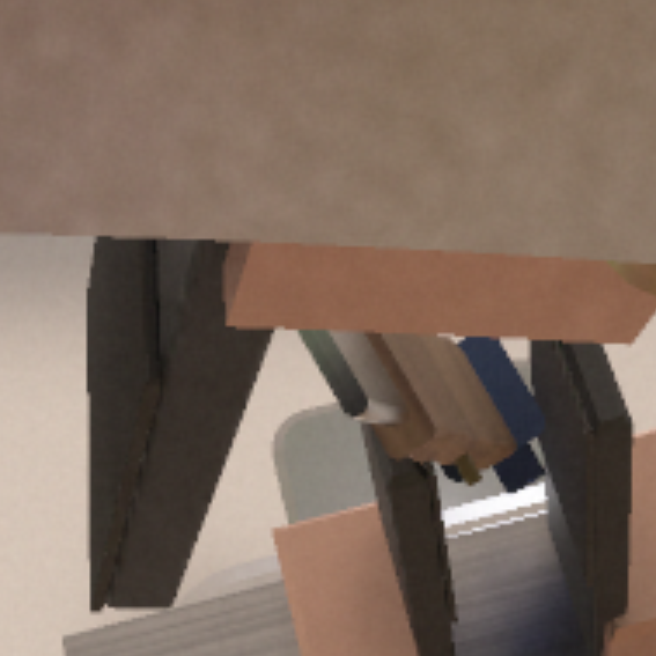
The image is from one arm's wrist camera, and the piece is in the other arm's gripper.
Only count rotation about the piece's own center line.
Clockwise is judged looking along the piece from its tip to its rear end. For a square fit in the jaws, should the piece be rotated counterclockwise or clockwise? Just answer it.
clockwise

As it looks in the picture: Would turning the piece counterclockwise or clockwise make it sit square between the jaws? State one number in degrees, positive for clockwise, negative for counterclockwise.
15
